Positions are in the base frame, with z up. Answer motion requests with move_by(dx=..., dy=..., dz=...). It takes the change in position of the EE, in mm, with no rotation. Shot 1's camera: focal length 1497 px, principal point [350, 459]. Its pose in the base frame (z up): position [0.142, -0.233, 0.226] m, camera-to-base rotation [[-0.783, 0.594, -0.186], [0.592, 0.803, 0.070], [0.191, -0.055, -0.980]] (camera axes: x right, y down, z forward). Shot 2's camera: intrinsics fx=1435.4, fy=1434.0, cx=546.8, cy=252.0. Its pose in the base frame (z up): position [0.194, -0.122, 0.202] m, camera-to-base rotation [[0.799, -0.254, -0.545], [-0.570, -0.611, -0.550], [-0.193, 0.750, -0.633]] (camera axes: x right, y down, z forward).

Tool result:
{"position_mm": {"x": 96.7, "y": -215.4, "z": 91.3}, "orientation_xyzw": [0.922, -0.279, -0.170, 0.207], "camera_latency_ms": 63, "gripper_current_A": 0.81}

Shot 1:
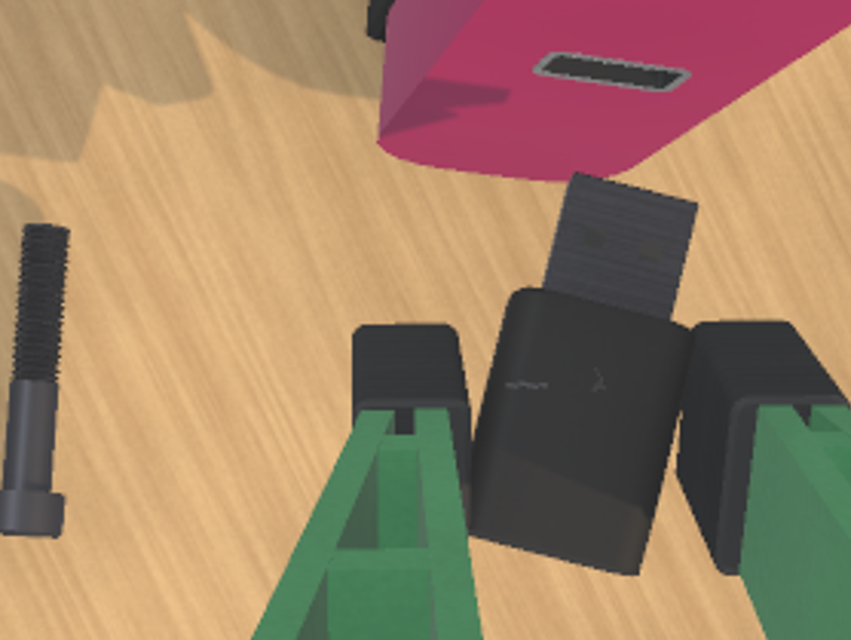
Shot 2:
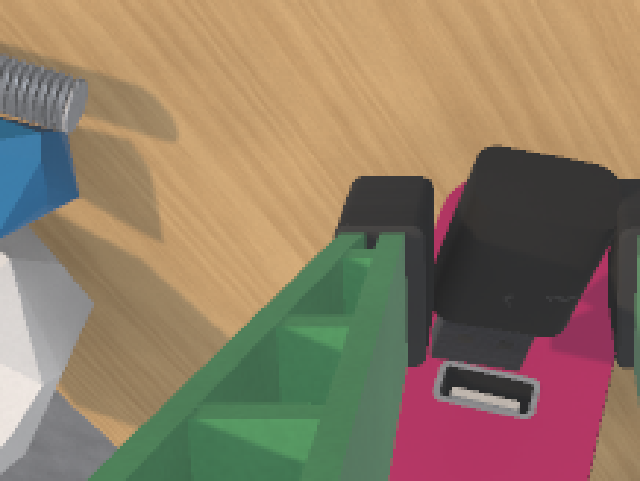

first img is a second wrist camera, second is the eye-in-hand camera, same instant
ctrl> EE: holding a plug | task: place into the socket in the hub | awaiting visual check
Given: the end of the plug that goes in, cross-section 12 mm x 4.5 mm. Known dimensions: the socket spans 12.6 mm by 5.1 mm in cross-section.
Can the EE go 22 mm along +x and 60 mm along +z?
move_by(dx=22.0, dy=0.0, dz=60.0)

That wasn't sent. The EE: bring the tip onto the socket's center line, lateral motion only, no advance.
move_by(dx=1.5, dy=-1.3, dz=-2.5)
